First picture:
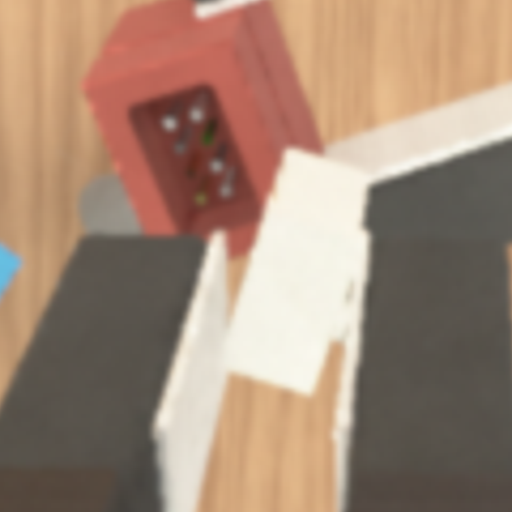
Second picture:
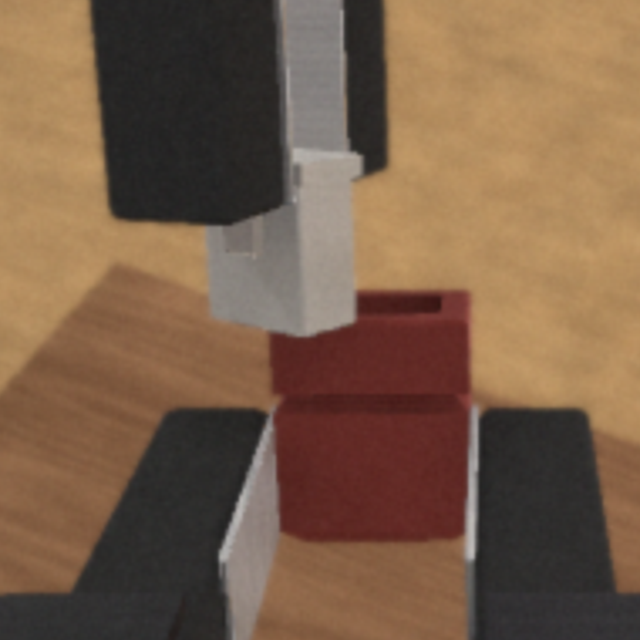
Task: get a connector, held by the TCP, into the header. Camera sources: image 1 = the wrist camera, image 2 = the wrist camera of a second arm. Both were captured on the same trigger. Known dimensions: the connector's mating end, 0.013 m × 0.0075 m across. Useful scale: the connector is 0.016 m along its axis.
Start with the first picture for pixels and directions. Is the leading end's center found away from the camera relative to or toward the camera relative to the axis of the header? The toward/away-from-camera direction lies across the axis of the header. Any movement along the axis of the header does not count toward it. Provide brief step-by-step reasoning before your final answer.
The first picture: leading end at (307, 223), header at (196, 164)
The second picture: leading end at (282, 321), header at (374, 304)
Let g be the gap along the axis, d the offset away from the first picture's camera, and s the offset to the right in the first picture
s ≈ 10.7 mm
In the first picture it looks 1.6 mm out along the axis: 0.4 g + 0.91 d - 0.08 s = 1.6
In the second picture it looks -1.4 mm out along the axis: 0.97 g + 0.15 d - 0.18 s = -1.4
Solving: g = 0.1 mm, d = 2.6 mm
=> Away
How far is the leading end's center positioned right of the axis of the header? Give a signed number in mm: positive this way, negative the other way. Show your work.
Leading end at (307, 223), header at (196, 164)
Gap along the axis ≈ 0.2 mm
Pushed straight in, it lands at (307, 222)
Its miss has a component of 122.5 px right
Scale that way ≈ 11.45 px/mm
Offset = 122.5 / 11.45 = 10.7 mm
=> 10.7
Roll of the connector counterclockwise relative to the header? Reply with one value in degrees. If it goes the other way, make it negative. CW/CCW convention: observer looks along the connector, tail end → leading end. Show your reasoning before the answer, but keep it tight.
Across its leading end, its midline runs from (266, 210) to (347, 236)
Matched to the header, that would run from (267, 235) to (347, 212)
So it's rolled about 36° clockwise
=> -36
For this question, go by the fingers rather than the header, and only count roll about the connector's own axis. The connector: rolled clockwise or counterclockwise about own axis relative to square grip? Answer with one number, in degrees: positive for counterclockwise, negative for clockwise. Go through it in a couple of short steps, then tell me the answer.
Across its leading end, its midline runs from (266, 210) to (347, 236)
Square in the fingers, that would run from (264, 223) to (349, 224)
So it's rolled about 18° clockwise
=> -18
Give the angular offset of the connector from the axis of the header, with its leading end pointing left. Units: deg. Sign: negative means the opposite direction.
-1
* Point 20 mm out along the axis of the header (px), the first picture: (160, 263)
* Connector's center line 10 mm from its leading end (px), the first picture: (296, 272)
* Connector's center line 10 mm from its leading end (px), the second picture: (278, 217)
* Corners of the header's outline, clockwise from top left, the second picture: (312, 295), (442, 294), (439, 313), (301, 314)
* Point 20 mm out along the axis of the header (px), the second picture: (367, 103)
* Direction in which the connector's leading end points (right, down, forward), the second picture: [0.00, 0.95, 0.30]
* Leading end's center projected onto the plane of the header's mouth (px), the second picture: (282, 323)
